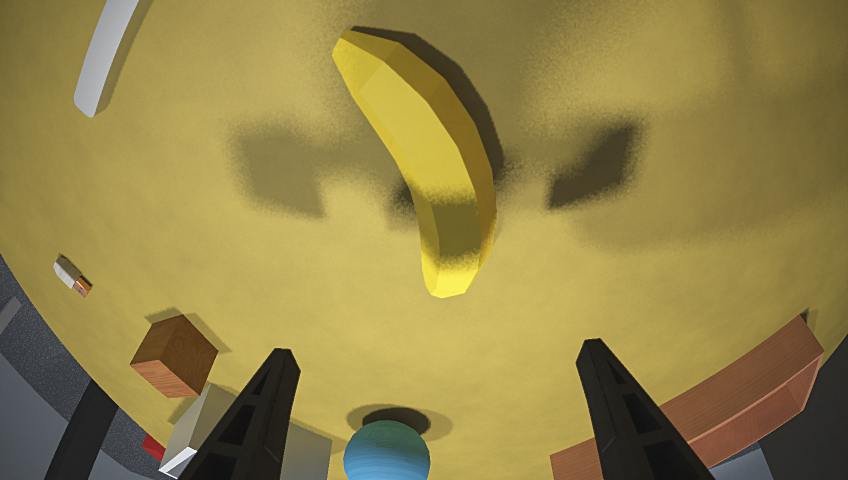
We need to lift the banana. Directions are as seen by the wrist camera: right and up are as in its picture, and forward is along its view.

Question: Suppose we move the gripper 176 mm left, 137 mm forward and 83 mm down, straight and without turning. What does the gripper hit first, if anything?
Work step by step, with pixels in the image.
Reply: Path of the gripper's tip: (437, 361) to (204, 392)
Height above the table: 69 mm to 7 mm
After 129 mm, a finger hits the cube at (189, 387).
Answer: The cube

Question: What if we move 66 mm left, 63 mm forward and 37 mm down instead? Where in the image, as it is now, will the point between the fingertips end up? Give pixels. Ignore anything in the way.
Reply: (300, 386)

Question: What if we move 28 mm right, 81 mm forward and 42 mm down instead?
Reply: (484, 386)
